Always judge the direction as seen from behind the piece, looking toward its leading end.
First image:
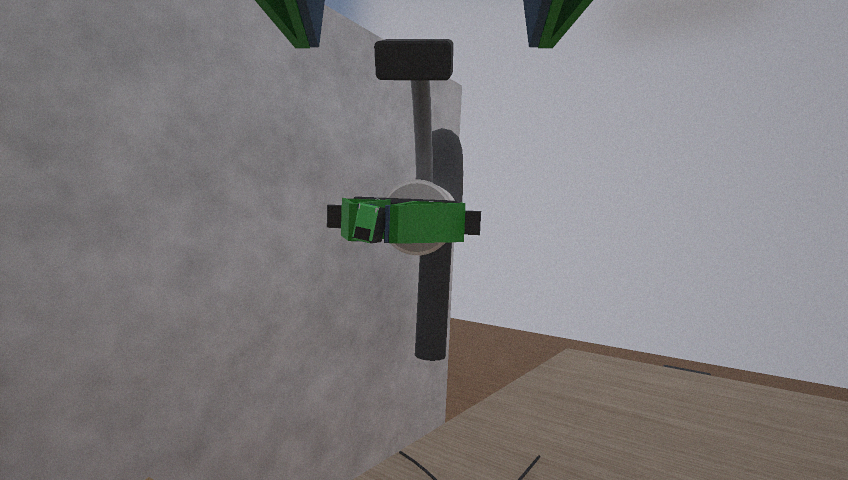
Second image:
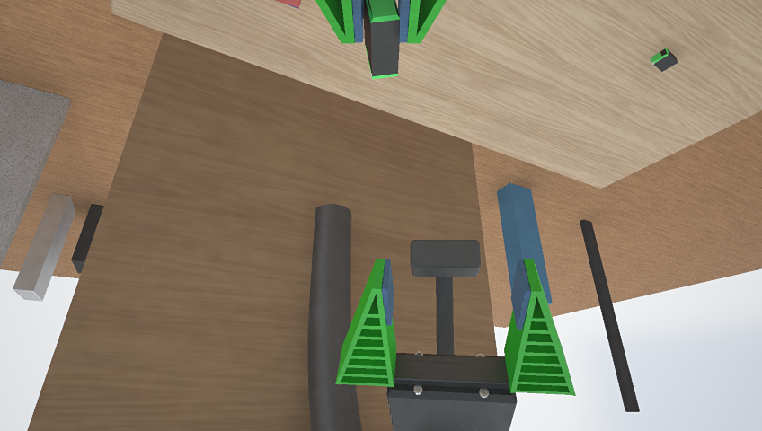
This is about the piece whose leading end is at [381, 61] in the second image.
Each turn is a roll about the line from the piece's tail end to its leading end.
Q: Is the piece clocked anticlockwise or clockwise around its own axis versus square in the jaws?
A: anticlockwise
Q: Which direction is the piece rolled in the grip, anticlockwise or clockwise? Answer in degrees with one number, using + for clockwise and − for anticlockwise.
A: -10
